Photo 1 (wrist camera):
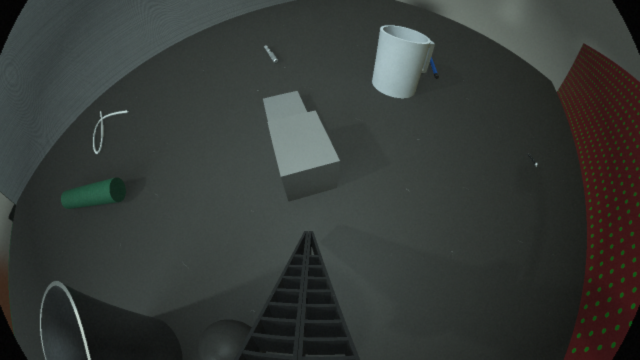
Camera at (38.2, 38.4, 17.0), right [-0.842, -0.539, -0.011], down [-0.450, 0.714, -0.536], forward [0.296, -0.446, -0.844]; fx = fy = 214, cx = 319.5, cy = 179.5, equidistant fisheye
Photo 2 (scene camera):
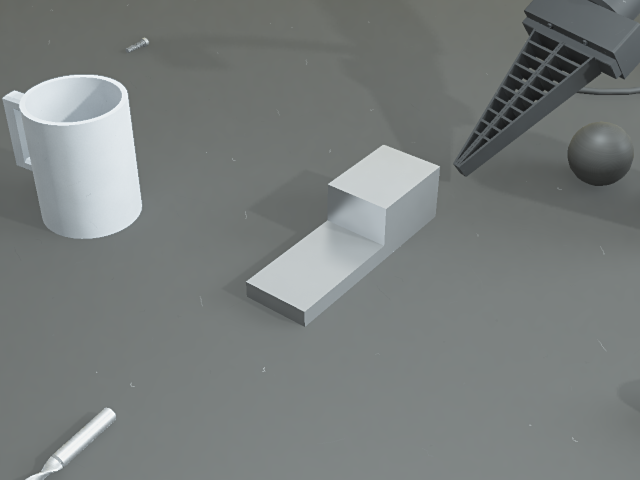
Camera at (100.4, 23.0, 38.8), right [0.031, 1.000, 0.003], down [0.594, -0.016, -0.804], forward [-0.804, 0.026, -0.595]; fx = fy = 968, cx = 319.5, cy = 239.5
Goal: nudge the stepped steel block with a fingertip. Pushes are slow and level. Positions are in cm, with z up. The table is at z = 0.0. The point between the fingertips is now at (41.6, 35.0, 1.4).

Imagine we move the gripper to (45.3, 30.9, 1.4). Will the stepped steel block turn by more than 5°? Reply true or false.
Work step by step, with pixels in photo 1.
The push goes from (309, 238) to (300, 177).
In photo 1, it goes mostly up.
The center of mass is at (297, 142).
The push's line passes through the center of mass.
Pushing up, through the center of mass, slides it with almost no turn.
Answer: false
